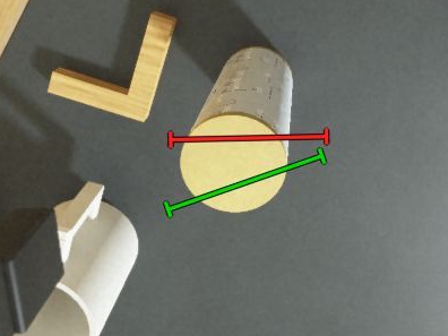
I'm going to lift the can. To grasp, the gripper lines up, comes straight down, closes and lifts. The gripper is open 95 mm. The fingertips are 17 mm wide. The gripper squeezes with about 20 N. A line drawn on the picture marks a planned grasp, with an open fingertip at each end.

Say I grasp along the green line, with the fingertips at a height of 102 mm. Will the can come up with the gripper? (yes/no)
no
